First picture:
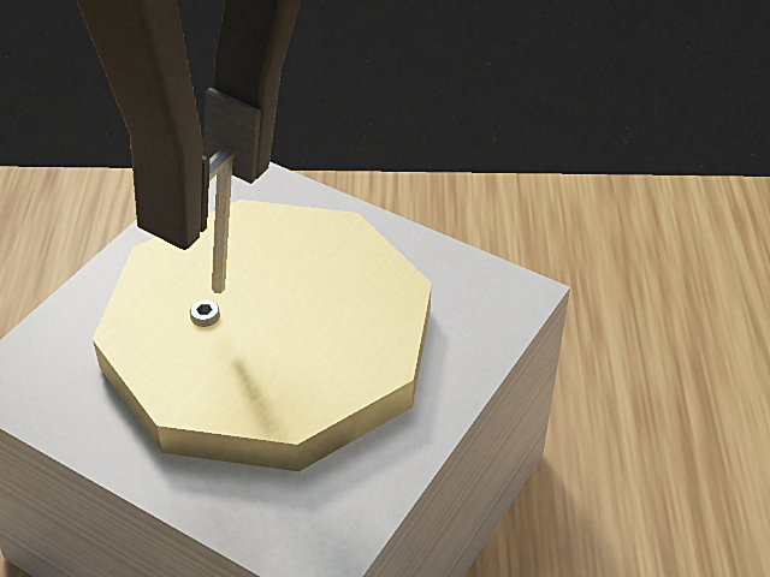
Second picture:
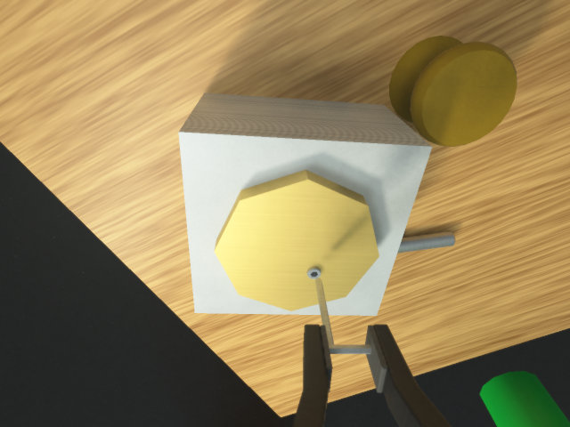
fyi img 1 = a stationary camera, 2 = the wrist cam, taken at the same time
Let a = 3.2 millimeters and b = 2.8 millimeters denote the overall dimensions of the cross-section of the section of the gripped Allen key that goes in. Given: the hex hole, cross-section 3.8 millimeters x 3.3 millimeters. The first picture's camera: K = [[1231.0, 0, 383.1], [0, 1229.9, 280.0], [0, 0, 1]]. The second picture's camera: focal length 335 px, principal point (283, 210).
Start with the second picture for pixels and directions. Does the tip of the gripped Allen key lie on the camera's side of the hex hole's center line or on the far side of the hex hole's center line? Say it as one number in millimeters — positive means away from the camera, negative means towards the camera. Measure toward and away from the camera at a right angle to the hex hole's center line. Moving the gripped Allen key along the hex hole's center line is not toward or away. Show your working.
The second picture: tip at (318, 280), hex hole at (314, 274)
The first picture: tip at (218, 289), hex hole at (204, 309)
Let g be the gap along the axis, d the offset away from the second picture's camera, and s the offset to the right in the second picture
s ≈ 1.4 mm
In the second picture it looks 3.0 mm out along the axis: 0.69 g + 0.72 d = 3.0
In the first picture it looks 3.8 mm across the axis (right is positive): -0.88 d - 0.47 s = 3.8
Solving: g = 9.6 mm, d = -5.1 mm
Final answer: -5.1
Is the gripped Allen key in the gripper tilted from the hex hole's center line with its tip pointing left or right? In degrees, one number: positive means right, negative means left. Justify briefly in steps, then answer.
Tip at (318, 280)
30 mm back along its center line: (326, 326)
If it were straight, that would be at (328, 332)
The difference has a component of 0.8 px left
At about 2.5 px/mm, that's 0.8 / 2.5 = 0.3 mm
Its tail end leans asin(0.3 / 30) = 1° that way, so its tip points right
Final answer: 1
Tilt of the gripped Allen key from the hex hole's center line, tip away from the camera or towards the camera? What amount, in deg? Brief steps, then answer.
If it were straight, the gripped Allen key would be seen about 45° from end-on
It's seen about 37° from end-on
Its tail end leans 45 - 37 = 8° towards the camera, so its tip points away from the camera
Final answer: 8° away
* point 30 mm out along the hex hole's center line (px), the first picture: (191, 216)
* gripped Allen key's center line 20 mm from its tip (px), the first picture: (221, 228)
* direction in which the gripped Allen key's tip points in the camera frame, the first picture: [-0.13, 0.68, 0.72]
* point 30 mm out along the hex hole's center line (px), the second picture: (323, 322)
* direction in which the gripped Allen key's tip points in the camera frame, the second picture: [-0.01, -0.42, 0.91]
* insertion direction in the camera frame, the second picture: [-0.05, -0.53, 0.85]
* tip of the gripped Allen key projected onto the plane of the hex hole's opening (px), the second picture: (315, 266)
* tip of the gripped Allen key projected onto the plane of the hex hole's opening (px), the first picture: (221, 317)
